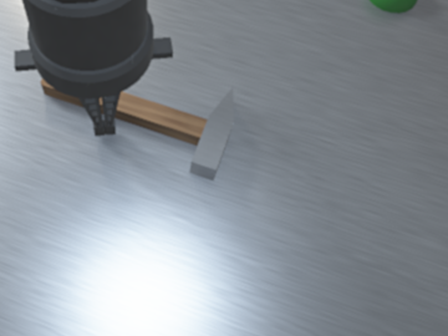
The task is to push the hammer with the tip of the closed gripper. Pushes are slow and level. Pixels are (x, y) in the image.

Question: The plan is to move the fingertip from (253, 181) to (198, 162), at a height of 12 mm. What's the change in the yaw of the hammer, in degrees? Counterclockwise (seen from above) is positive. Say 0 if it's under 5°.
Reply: -28
